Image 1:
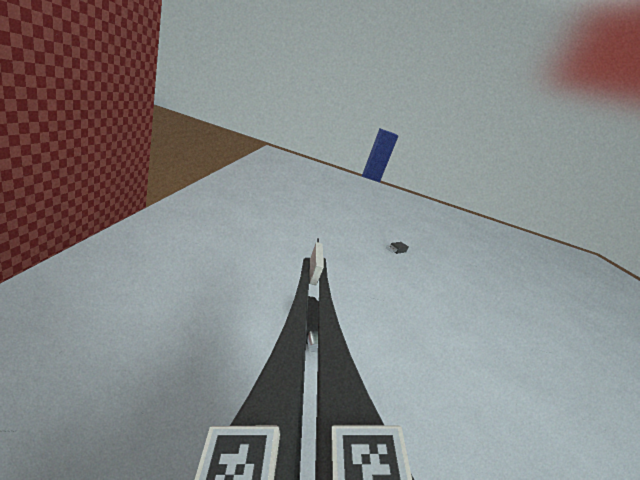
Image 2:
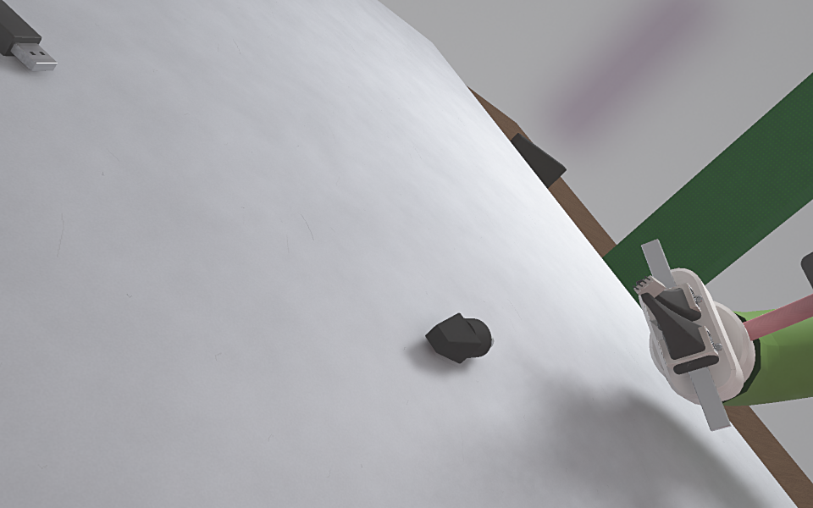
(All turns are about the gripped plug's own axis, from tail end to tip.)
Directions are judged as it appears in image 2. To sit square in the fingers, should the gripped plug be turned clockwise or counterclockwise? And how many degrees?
Clockwise, 19°

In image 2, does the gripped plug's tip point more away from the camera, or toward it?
Toward

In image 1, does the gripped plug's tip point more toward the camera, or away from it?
Away

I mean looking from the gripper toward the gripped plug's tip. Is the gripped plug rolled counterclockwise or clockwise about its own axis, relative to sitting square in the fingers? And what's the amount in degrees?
Clockwise, 19°
